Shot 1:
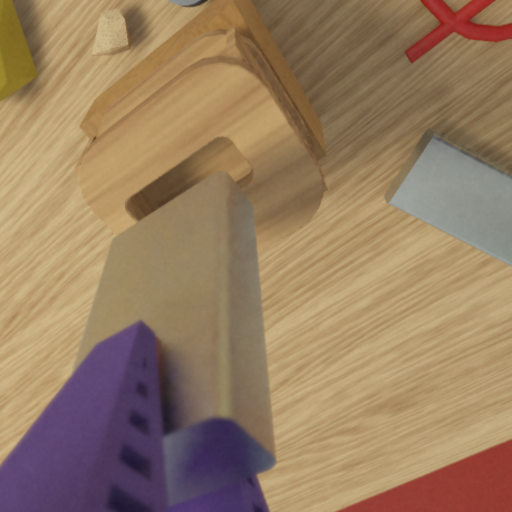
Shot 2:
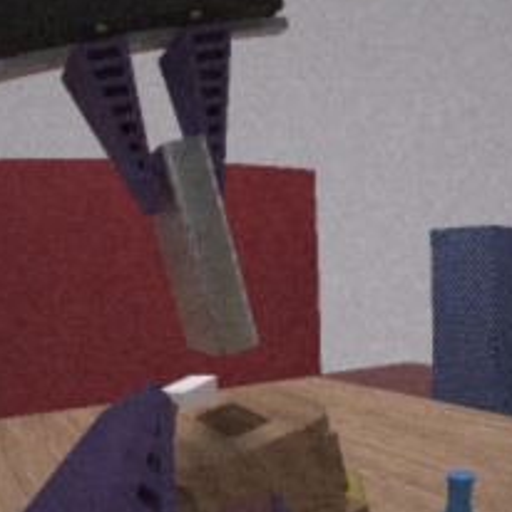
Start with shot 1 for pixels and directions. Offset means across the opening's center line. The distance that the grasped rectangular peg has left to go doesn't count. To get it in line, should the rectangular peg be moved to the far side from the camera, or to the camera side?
To the far side from the camera, 4.4 mm.

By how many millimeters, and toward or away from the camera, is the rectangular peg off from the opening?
4.4 mm toward the camera.

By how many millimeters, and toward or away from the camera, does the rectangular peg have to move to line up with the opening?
4.4 mm away from the camera.

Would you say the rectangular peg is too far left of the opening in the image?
Yes

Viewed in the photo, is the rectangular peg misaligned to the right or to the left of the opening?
Left
